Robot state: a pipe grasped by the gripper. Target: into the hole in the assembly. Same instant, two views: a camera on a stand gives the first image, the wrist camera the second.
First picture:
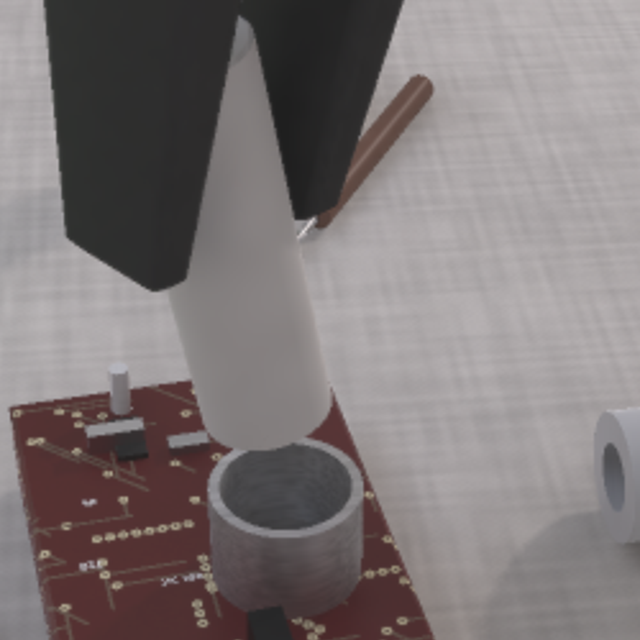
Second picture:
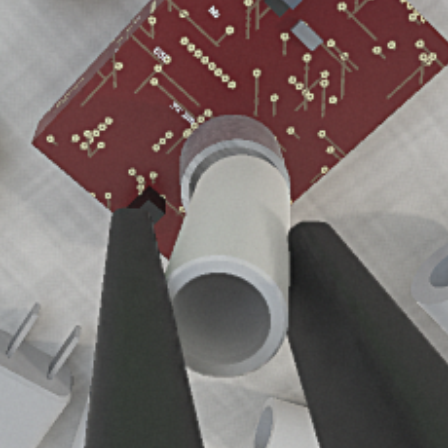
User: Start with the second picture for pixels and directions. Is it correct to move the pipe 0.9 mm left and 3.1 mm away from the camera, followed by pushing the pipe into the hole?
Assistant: No. Swing the pipe's rear end 6 degrees right and 8 degrees away from the camera, pivoting on its leading end. Then make that move, and slide it straight in.
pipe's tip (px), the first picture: [267, 406]
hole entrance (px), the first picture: [285, 485]
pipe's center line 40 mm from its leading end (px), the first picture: [210, 178]
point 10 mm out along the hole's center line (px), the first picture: [285, 433]
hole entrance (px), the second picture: [235, 190]
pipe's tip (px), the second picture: [241, 201]
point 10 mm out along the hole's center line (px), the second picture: [238, 209]
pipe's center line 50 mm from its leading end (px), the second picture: [224, 293]
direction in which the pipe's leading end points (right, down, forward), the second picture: [0.23, -0.31, 0.92]
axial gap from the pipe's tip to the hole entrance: 13.5 mm
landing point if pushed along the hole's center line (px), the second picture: [237, 176]
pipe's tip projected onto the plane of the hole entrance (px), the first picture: [268, 476]
